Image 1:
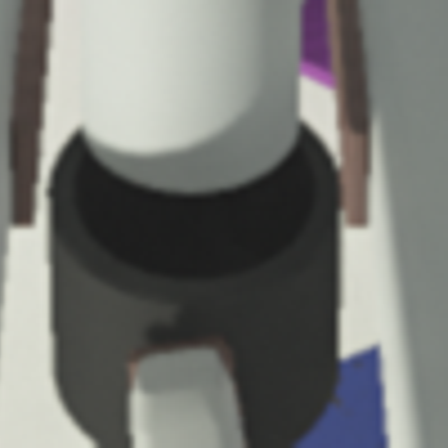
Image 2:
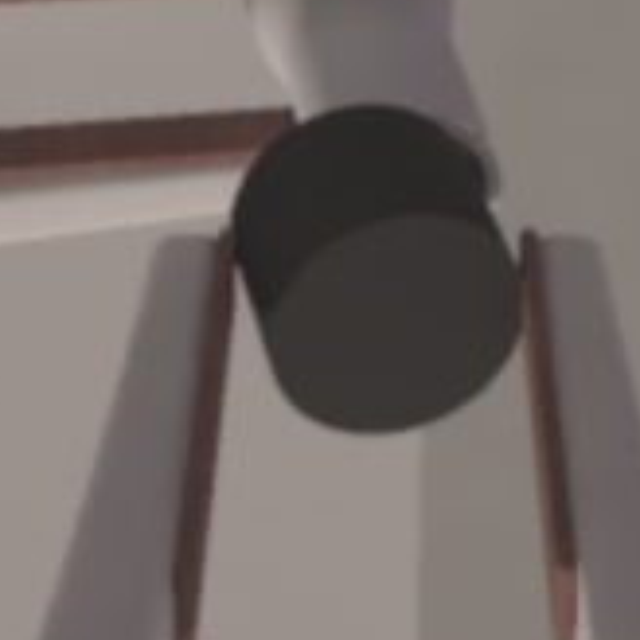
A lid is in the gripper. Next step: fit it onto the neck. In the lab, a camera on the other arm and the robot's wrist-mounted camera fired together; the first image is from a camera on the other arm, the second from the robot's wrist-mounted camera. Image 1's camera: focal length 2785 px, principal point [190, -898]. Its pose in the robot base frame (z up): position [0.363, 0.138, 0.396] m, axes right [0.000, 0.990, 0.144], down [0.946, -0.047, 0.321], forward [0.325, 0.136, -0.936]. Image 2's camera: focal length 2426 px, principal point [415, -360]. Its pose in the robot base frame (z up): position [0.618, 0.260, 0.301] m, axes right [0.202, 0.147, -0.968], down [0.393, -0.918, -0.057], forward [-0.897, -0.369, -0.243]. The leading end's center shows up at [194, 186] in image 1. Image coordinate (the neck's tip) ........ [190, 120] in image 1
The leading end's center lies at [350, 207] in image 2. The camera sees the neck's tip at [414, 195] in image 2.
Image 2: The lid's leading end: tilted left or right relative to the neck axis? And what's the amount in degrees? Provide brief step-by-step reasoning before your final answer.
Leading end at [350, 207]
10 mm back along its center line: [385, 294]
If it were straight, that would be at [376, 296]
The difference has a component of 9.6 px right
At about 14.83 px/mm, that's 9.6 / 14.83 = 0.6 mm
Its back end leans asin(0.6 / 10) = 3° that way, so its leading end points left
Final answer: 3° left
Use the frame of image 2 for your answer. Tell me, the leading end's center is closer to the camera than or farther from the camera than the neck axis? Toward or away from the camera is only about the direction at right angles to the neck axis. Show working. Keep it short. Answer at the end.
Image 2: leading end at [350, 207], neck at [414, 195]
Image 1: leading end at [194, 186], neck at [190, 120]
Let g be the gap along the axis, d the offset away from image 2's camera, and s the offset to the right in image 2
s ≈ -4.6 mm
In image 2 it looks -0.7 mm out along the axis: 0.62 g + 0.79 d + 0.02 s = -0.7
In image 1 it looks 3.7 mm out along the axis: 0.78 g - 0.15 d - 0.61 s = 3.7
Solving: g = 0.9 mm, d = -1.5 mm
Final answer: Closer
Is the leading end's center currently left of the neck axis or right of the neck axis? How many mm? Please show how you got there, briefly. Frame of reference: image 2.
Leading end at [350, 207], neck at [414, 195]
Gap along the axis ≈ 0.9 mm
Pushed straight on, it lands at [348, 200]
Its miss has a component of 64.8 px left
Scale that way ≈ 13.95 px/mm
Offset = 64.8 / 13.95 = 4.6 mm
Final answer: 4.6 mm left
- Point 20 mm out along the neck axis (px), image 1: [190, 381]
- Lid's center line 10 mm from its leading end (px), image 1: [195, 313]
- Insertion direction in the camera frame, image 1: [0.00, -0.95, -0.32]
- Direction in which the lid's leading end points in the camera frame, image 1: [-0.01, -0.92, -0.38]
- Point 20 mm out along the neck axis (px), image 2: [475, 380]
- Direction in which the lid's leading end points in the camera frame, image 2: [-0.26, -0.38, 0.89]
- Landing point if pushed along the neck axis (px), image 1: [194, 174]
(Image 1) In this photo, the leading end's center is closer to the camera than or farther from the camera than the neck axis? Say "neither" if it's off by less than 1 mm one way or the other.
Closer
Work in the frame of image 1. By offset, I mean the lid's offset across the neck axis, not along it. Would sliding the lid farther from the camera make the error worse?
No
